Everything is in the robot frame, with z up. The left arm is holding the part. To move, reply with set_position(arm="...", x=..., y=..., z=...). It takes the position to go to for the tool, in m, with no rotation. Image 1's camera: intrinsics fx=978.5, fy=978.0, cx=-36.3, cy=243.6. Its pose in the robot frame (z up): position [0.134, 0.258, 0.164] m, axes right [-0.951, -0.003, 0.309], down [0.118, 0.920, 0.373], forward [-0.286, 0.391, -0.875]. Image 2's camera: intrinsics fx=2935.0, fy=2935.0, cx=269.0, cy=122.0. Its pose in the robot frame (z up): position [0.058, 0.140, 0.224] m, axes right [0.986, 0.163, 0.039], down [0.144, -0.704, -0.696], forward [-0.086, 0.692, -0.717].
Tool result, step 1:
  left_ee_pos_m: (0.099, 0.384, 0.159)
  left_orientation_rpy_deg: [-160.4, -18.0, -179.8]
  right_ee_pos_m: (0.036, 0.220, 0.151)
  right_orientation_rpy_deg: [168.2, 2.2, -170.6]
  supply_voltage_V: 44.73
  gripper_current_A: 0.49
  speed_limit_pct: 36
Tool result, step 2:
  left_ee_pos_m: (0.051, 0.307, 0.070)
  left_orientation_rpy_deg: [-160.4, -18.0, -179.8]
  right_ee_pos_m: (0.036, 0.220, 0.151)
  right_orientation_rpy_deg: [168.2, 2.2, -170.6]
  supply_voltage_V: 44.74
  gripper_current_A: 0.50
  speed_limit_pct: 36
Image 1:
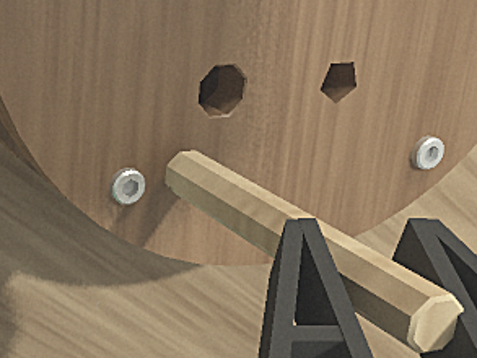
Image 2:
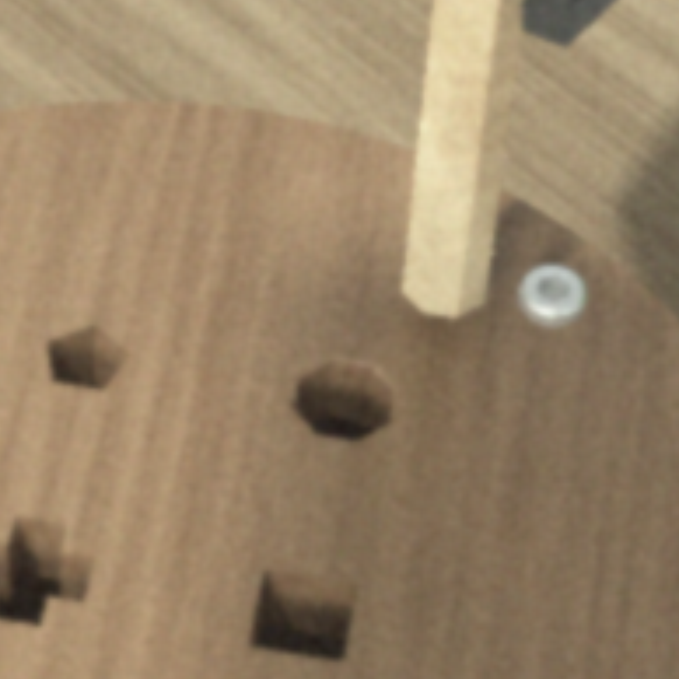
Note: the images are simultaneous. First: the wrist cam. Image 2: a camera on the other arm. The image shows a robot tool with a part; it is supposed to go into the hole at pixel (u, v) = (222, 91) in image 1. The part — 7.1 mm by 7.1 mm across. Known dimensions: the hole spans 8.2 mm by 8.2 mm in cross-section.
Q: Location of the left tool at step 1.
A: (0.099, 0.384, 0.159)
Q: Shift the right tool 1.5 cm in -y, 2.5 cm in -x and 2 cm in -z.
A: set_position(arm="right", x=0.011, y=0.205, z=0.131)
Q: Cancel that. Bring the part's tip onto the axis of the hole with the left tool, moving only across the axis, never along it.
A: set_position(arm="left", x=0.044, y=0.295, z=0.070)
